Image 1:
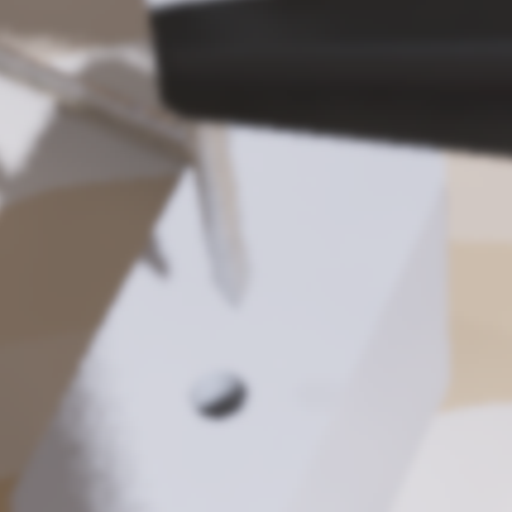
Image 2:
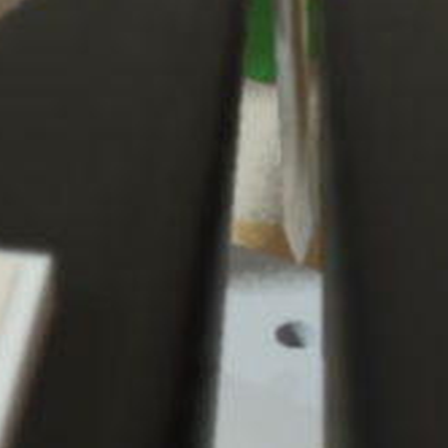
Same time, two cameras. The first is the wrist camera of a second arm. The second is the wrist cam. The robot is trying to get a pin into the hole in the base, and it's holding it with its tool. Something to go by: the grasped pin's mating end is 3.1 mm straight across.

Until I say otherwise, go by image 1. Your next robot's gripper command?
Tilt the pin's top 3° farther from the camera, pivoting on its leading end. Move the pin 2.4 mm left. Then slide it straight in.
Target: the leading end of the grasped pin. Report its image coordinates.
(236, 308)
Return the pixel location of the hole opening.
(218, 395)
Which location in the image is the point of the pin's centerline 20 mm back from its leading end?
(213, 163)
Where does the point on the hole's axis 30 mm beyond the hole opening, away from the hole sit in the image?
(182, 170)
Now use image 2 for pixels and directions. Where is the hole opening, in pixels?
(296, 334)
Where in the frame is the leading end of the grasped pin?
(300, 263)
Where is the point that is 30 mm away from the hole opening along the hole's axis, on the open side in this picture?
(303, 99)
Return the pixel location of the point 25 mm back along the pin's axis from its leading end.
(291, 47)
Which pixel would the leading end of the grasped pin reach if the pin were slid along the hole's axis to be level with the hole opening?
(297, 348)
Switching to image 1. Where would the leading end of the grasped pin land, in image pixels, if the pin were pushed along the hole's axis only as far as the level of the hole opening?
(248, 390)
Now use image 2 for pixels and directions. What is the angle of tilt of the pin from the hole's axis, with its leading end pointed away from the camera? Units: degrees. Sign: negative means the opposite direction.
0
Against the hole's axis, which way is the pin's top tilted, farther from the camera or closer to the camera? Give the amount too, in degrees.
0°
